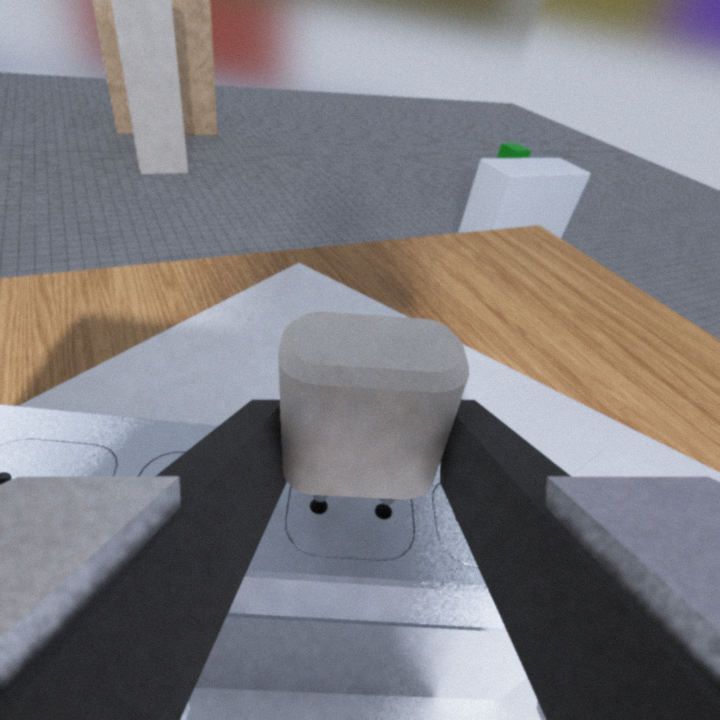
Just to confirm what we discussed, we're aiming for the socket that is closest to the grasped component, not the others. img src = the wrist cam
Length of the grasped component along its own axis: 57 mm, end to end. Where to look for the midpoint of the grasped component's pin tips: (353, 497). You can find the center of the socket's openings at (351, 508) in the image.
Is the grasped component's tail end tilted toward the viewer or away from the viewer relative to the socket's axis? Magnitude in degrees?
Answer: toward, 1 degree
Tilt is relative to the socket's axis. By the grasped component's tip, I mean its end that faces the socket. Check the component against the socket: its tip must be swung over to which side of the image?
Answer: Left
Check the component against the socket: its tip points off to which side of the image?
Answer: Right
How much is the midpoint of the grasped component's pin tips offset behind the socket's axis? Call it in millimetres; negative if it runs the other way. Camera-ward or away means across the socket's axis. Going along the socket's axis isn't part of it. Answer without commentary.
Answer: 0
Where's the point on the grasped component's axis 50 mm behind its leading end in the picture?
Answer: (372, 367)
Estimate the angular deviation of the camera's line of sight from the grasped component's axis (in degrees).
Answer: 33 degrees
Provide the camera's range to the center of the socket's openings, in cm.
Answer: 14.0 cm
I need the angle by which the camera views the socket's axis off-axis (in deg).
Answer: 32 degrees
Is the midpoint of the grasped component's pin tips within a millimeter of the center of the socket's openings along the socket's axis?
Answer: no
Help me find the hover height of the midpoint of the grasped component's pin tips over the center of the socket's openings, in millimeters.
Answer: 5 mm
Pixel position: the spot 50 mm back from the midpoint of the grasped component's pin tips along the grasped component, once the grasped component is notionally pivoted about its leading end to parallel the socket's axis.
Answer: (385, 367)
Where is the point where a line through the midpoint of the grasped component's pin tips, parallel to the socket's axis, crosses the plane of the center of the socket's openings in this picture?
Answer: (351, 507)
